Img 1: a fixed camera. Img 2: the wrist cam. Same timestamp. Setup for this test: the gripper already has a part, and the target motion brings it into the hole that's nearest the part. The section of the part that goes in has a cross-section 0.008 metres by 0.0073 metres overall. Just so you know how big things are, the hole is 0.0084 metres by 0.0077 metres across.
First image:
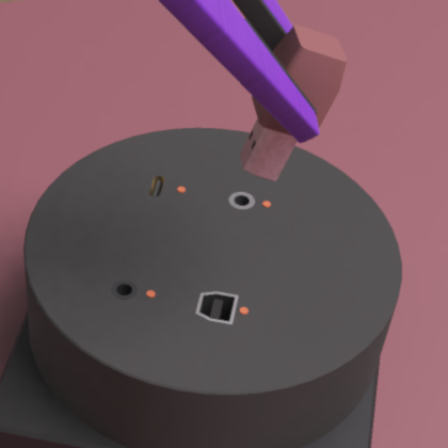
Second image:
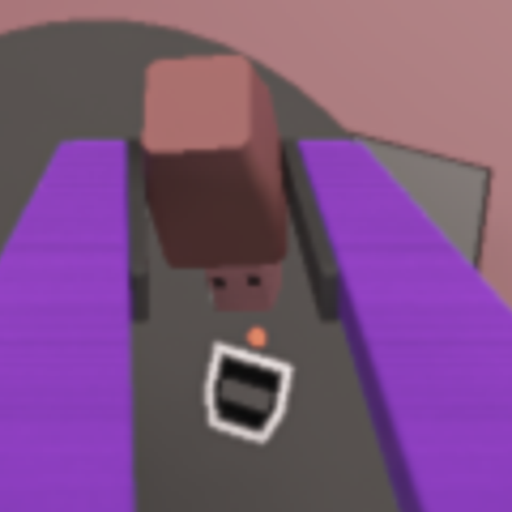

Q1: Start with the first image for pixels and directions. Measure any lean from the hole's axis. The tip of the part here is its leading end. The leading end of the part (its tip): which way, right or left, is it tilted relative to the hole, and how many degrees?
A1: Left, 17°
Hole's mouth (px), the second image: (245, 394)

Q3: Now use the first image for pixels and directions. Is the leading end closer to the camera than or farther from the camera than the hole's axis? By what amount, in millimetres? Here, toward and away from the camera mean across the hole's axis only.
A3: 0.5 mm closer

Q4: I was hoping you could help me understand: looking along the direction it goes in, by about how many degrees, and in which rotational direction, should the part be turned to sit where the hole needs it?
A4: 16° clockwise

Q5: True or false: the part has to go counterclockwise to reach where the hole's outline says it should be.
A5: False.
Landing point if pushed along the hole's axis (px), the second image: (255, 354)

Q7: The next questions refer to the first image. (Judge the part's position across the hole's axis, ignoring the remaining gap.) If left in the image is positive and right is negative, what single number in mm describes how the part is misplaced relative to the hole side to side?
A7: -4.6 mm

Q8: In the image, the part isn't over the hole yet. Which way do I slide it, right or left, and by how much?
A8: Left, 4.6 mm
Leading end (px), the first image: (256, 166)
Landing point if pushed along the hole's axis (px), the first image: (235, 310)
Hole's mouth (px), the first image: (216, 306)
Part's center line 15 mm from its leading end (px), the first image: (287, 106)
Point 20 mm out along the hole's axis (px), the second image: (240, 366)
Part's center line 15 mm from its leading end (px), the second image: (221, 194)
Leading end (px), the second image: (244, 278)

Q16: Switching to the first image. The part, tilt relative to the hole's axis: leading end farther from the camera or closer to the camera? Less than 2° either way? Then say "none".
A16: Closer
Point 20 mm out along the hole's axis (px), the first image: (224, 246)
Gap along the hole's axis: 44.4 mm
